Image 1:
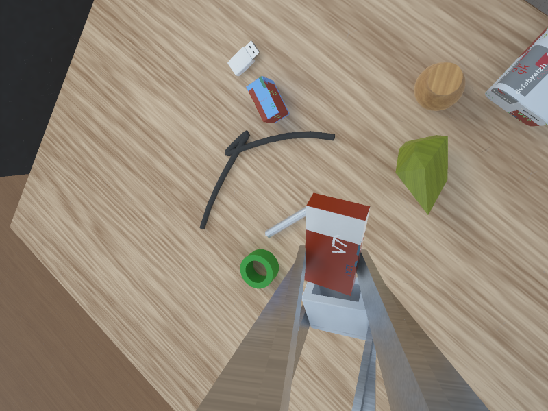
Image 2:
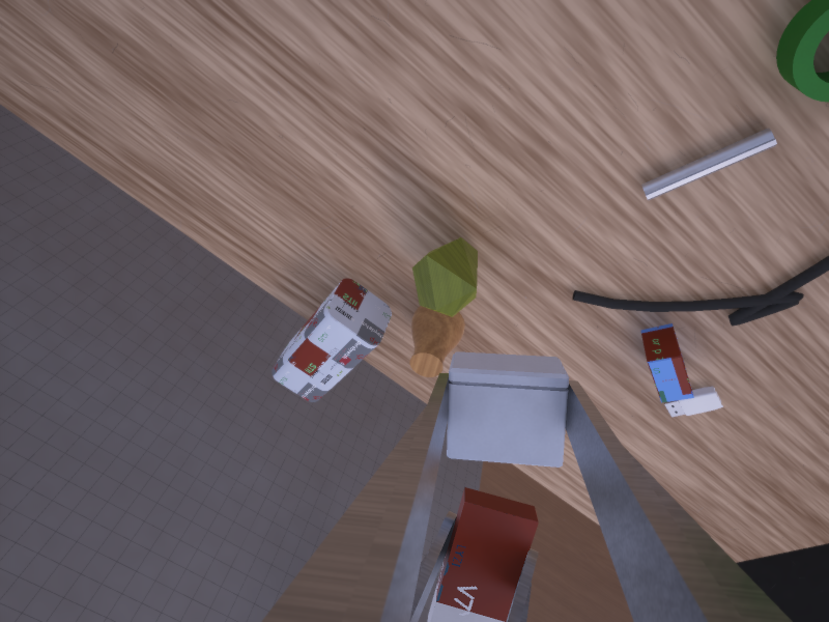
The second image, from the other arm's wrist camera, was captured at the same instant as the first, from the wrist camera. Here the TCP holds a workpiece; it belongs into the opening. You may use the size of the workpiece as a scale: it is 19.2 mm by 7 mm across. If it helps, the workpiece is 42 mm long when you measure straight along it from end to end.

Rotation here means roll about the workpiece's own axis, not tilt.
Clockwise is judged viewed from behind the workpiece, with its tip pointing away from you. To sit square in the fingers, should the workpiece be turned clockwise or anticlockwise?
anticlockwise
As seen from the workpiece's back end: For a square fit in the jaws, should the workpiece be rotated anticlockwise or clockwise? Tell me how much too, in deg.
16° anticlockwise
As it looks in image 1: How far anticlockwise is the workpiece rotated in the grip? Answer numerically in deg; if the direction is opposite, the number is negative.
-16
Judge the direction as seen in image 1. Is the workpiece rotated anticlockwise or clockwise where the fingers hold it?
clockwise
